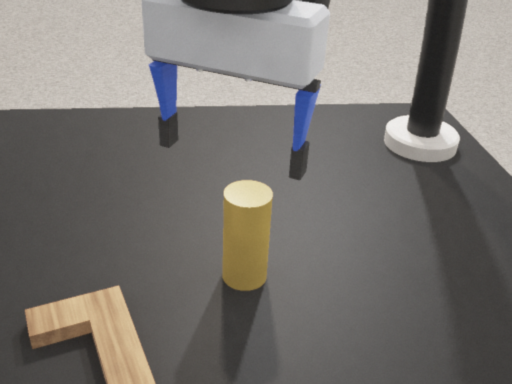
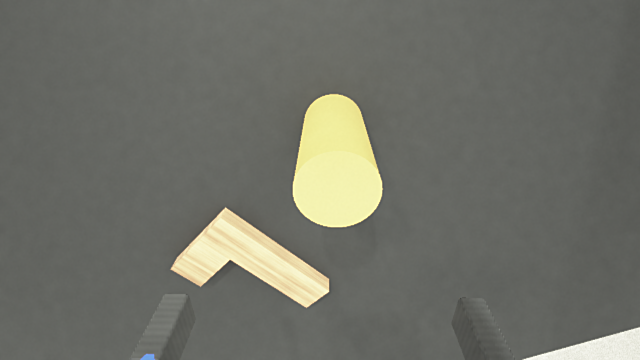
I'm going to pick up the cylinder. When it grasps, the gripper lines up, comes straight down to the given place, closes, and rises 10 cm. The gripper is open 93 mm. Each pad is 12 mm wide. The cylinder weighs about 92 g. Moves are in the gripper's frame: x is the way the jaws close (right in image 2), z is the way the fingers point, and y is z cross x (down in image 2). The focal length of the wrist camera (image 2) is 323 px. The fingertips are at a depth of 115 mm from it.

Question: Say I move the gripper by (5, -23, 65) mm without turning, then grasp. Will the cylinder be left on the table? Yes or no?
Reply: No
